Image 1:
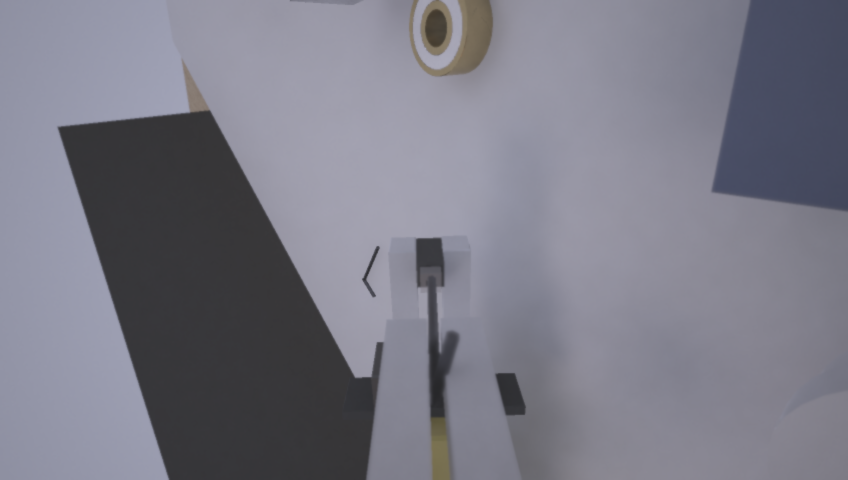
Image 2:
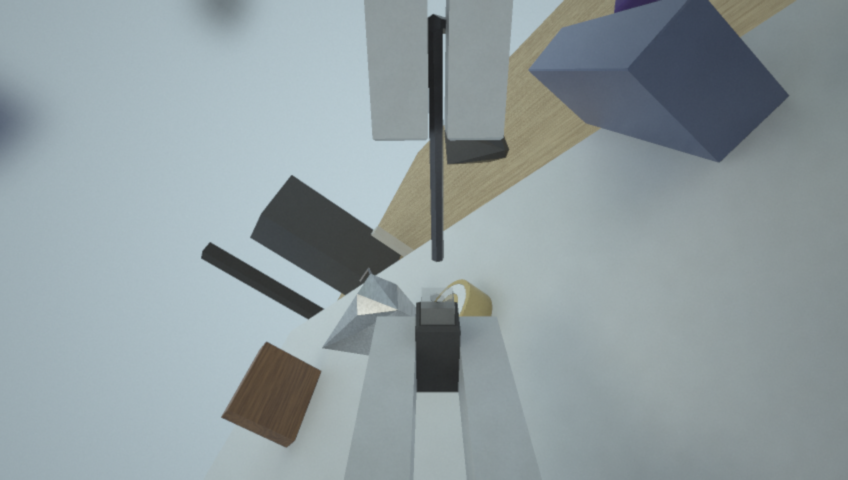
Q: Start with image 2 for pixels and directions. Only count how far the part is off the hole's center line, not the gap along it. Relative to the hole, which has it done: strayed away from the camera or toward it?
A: away
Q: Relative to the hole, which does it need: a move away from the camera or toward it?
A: toward
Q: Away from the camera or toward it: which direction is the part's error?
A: Away from the camera.
